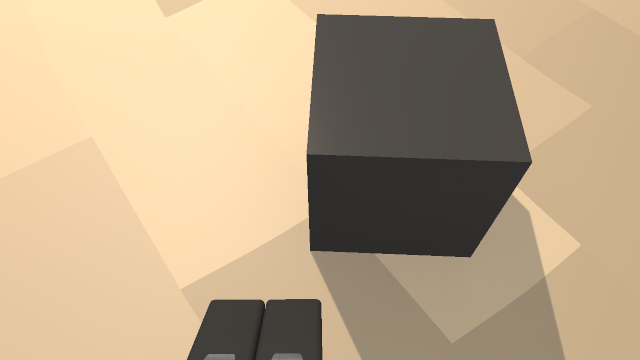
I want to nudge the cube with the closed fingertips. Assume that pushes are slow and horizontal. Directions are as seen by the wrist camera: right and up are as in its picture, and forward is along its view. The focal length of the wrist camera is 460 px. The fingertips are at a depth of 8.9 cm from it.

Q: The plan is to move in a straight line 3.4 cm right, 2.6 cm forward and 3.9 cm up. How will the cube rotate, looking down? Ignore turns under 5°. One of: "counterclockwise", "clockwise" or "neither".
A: neither

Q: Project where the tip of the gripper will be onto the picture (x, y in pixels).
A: (413, 129)

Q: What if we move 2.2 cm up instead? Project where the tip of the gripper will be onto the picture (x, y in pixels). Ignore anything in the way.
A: (266, 201)

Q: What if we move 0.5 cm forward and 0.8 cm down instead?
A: (267, 349)

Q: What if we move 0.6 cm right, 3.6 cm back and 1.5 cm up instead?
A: (278, 275)
